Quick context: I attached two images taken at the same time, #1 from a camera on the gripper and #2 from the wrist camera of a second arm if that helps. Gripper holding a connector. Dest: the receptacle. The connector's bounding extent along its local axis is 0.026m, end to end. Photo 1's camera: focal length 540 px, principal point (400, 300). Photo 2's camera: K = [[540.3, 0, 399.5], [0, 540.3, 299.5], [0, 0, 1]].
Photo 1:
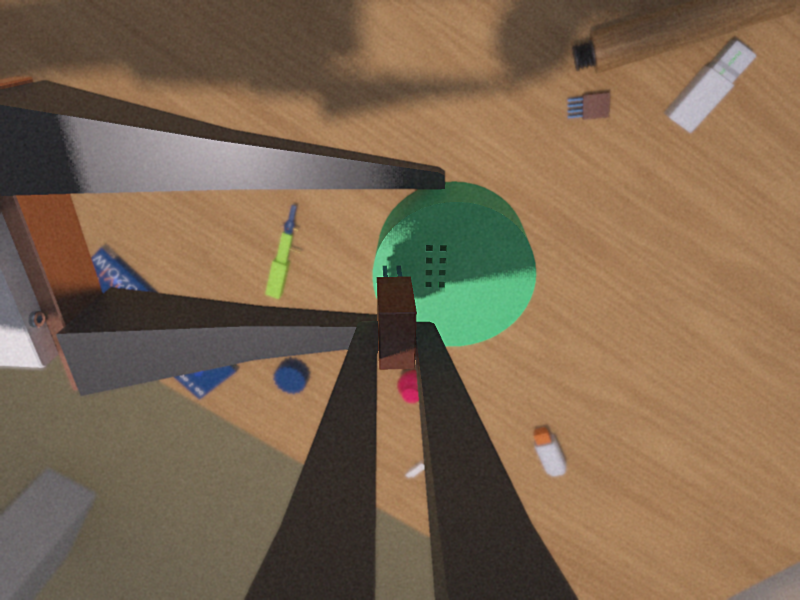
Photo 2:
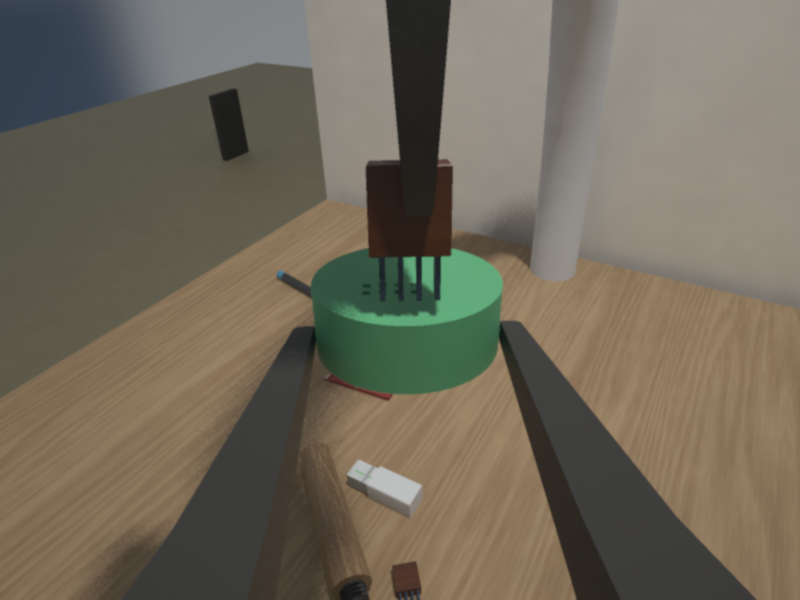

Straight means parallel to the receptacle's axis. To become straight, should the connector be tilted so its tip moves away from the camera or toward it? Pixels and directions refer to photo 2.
It should be tilted so its tip moves away from the camera.
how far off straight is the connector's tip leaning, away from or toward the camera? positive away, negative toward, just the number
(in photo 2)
-6°
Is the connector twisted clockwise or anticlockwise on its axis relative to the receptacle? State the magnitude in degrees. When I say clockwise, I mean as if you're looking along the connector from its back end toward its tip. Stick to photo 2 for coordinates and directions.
clockwise, 1°
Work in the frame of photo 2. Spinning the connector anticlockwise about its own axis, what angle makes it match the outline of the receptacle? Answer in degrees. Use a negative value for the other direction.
1
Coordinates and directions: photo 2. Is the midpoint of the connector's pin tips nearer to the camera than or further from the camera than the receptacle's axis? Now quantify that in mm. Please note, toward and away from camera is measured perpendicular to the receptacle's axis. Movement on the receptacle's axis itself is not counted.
nearer, 11.1 mm
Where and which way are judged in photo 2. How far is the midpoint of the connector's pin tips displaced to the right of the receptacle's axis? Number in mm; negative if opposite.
3.9
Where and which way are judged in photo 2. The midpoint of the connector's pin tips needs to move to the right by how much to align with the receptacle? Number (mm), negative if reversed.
-3.9
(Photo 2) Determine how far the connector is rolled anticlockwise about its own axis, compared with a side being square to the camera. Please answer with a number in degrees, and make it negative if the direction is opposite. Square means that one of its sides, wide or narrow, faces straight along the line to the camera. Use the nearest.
1
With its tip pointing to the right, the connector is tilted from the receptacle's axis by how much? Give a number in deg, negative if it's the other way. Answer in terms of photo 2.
0
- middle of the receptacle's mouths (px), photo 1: (435, 267)
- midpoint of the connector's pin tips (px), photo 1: (391, 285)
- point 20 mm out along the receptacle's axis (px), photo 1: (436, 306)
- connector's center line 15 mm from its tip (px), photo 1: (394, 316)
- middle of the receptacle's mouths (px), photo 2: (390, 288)
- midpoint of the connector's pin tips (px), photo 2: (409, 296)
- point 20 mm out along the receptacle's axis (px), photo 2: (388, 197)
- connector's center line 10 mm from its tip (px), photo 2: (409, 246)
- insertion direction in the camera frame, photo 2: [0.01, 0.89, 0.46]
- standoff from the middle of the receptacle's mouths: 3.5 mm
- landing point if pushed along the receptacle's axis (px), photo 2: (410, 312)
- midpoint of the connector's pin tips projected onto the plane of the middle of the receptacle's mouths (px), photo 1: (392, 279)
